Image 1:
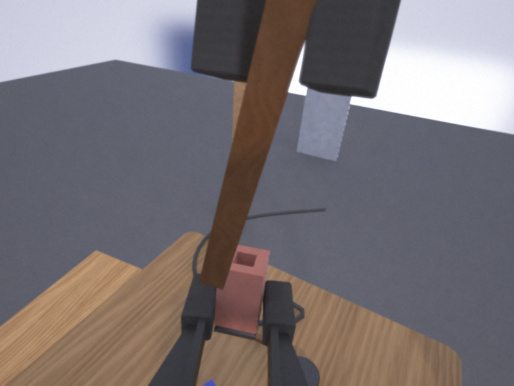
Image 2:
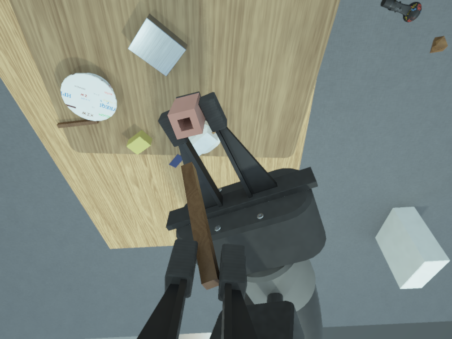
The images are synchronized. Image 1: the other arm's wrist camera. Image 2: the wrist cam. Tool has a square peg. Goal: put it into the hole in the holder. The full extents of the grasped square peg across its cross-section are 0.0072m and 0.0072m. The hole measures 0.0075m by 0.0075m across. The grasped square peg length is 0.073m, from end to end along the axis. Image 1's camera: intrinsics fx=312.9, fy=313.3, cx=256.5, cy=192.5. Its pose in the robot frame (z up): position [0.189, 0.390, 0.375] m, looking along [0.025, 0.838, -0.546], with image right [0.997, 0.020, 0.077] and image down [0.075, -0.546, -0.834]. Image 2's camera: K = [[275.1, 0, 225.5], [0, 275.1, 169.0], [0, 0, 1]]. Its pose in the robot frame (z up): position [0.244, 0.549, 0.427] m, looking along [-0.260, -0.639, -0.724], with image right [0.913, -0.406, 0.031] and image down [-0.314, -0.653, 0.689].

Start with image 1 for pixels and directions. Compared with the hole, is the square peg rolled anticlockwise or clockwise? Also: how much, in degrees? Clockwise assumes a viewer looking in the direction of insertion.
anticlockwise, 3°
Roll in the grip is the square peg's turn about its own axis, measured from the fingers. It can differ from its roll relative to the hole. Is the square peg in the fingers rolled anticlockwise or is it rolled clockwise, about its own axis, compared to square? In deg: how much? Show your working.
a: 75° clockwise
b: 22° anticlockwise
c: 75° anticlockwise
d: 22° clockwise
Across its tip, its midline runs from (202, 272) to (226, 279)
Square in the fingers, that would run from (204, 269) to (224, 283)
So it's rolled about 22° anticlockwise
=> b
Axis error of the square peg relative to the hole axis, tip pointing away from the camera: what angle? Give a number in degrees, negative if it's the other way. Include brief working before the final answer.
If it were straight, the square peg would be seen about 51° from end-on
It's seen about 36° from end-on
Its tail end leans 51 - 36 = 15° nearer to the camera, so its tip points further from the camera
=> 15
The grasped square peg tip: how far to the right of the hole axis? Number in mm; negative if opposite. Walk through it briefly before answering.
Tip at (214, 276), hole at (245, 258)
Gap along the axis ≈ 9.1 mm
Pushed straight in, it lands at (212, 300)
Its miss has a component of 28.4 px to the left
Scale that way ≈ 2.99 px/mm
Offset = 28.4 / 2.99 = 9.5 mm
=> -9.5
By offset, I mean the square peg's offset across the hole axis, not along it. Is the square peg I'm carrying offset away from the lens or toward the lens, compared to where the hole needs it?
It's offset toward the lens.
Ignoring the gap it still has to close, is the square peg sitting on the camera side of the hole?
Yes
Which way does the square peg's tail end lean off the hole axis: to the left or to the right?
right
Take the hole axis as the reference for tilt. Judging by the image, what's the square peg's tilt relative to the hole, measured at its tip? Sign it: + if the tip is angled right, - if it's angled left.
-9°
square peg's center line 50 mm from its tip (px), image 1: (258, 121)
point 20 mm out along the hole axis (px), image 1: (250, 210)
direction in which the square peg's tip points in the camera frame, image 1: [-0.25, 0.75, 0.61]
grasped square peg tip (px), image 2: (188, 167)
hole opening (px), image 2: (185, 124)
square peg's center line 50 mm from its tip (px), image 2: (202, 237)
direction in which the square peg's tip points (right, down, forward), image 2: [-0.23, -0.68, 0.70]
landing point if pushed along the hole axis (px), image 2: (190, 159)
